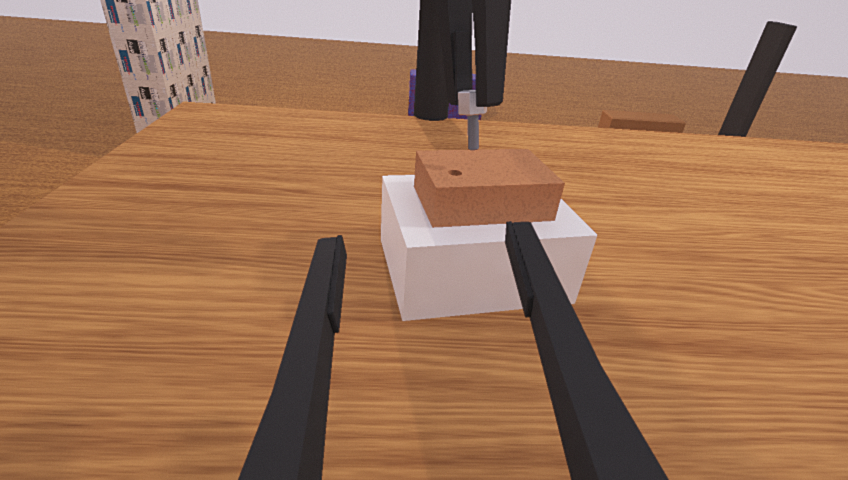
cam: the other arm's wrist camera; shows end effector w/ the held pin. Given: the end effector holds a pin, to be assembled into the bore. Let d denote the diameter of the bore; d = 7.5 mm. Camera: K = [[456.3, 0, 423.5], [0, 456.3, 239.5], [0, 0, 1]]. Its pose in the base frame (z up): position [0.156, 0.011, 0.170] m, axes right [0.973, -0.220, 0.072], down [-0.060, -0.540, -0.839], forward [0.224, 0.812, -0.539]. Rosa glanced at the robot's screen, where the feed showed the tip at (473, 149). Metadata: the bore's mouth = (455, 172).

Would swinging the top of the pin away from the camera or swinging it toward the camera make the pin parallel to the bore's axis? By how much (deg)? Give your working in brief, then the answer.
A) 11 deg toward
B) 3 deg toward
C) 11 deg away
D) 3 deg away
If it were straight, the pin would be seen about 69° from end-on
It's seen about 80° from end-on
Its top leans 80 - 69 = 11° away from the camera, so its tip points toward the camera
=> A
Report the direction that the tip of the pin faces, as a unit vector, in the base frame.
[0.08, -0.22, -0.97]
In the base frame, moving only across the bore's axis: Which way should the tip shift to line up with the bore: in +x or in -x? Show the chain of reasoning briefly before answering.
Move right ≈ -8.1 mm, along [0.94, -0.34, 0.00]
Move away from the camera ≈ -6.3 mm, along [0.34, 0.94, 0.00]
x: -8.1 × 0.94 + -6.3 × 0.34 = -9.8 mm
=> -x
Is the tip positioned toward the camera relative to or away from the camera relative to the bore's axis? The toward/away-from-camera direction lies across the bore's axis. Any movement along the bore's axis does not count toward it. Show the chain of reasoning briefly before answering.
Tip at (473, 149), bore at (455, 172)
Gap along the axis ≈ 11.5 mm
Pushed straight in, it lands at (470, 169)
Its miss has a component of 4.8 px away from the camera
Scale that way ≈ 0.76 px/mm
Offset = 4.8 / 0.76 = 6.3 mm
=> away
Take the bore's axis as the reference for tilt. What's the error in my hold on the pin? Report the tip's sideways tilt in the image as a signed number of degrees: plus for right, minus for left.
9°
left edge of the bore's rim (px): (448, 171)
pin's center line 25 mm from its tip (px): (472, 100)
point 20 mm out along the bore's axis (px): (459, 136)
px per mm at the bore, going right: 1.9
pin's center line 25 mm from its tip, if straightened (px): (480, 101)
